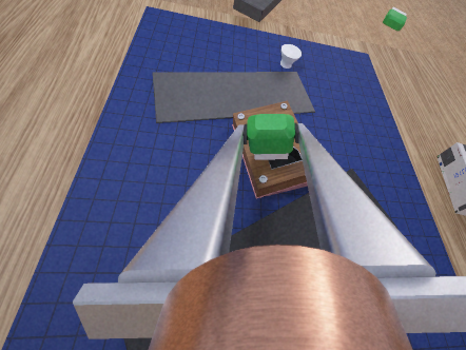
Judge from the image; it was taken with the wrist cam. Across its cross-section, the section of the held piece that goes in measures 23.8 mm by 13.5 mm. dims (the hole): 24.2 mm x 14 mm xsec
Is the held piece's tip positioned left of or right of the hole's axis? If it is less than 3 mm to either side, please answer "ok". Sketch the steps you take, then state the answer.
Tip at (271, 151), hole at (283, 156)
Gap along the axis ≈ 3.6 mm
Pushed straight in, it lands at (270, 153)
Its miss has a component of 13.5 px left
Scale that way ≈ 1.34 px/mm
Offset = 13.5 / 1.34 = 10.1 mm
=> Left
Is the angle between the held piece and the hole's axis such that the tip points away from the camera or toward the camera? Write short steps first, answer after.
If it were straight, the held piece would be seen about 28° from end-on
It's seen about 25° from end-on
Its tail end leans 28 - 25 = 3° toward the camera, so its tip points away from the camera
=> Away
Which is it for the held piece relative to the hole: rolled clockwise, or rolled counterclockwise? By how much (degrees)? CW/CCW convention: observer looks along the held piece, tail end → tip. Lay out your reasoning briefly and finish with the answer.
Across its tip, its midline runs from (255, 151) to (287, 150)
Matched to the hole, that would run from (255, 156) to (286, 146)
So it's rolled about 18° clockwise
=> 18° clockwise
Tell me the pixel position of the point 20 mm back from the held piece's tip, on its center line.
(271, 138)
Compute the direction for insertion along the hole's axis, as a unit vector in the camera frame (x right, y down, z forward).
[-0.08, 0.57, 0.82]
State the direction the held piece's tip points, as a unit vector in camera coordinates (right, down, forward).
[0.01, 0.54, 0.84]
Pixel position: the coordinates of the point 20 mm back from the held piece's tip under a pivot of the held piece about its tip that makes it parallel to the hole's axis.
(273, 137)
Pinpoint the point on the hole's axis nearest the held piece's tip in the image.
(284, 154)
